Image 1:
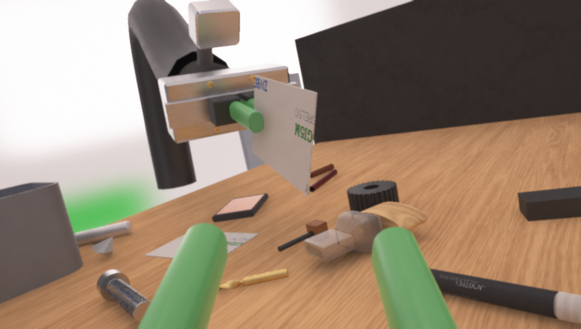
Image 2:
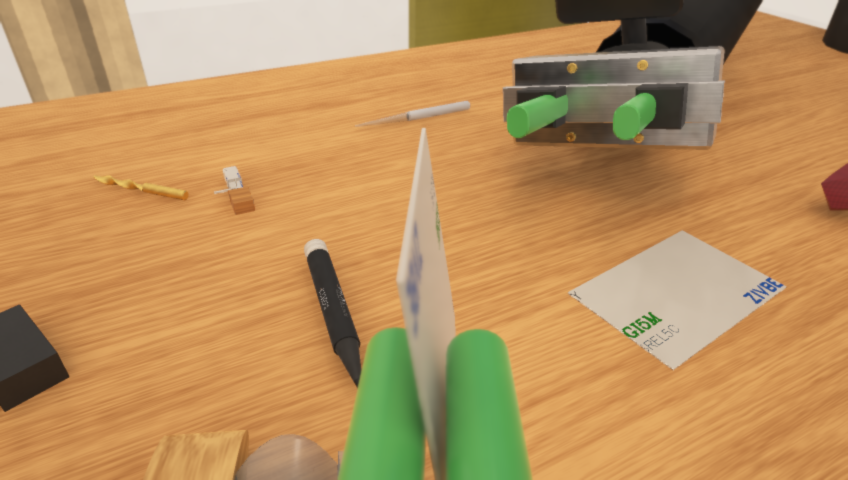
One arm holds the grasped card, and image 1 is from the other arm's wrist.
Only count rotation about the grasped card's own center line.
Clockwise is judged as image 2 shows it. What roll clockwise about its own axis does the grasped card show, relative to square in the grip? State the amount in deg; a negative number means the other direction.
-9
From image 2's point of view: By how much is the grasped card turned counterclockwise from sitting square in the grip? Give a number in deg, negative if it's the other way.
9
